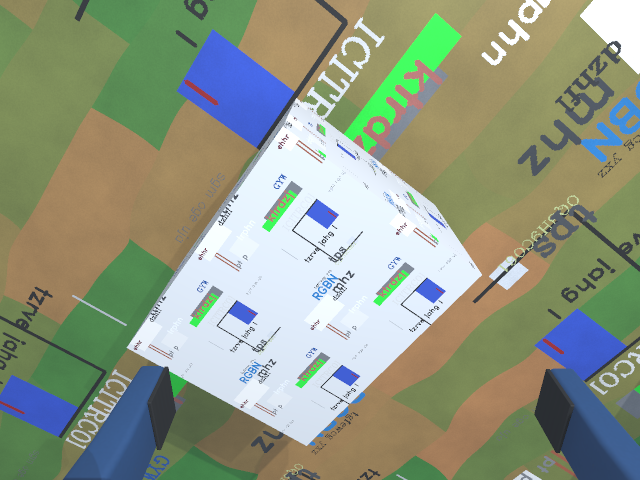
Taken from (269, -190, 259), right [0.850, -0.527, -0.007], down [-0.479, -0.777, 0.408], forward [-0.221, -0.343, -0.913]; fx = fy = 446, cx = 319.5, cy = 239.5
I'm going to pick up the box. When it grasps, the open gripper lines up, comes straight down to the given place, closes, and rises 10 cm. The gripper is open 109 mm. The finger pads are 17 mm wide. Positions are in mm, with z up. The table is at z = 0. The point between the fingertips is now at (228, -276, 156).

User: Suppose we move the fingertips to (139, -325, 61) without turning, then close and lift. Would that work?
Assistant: No.

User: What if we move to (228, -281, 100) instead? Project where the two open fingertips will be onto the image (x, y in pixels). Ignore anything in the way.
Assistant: (221, 300) and (483, 301)
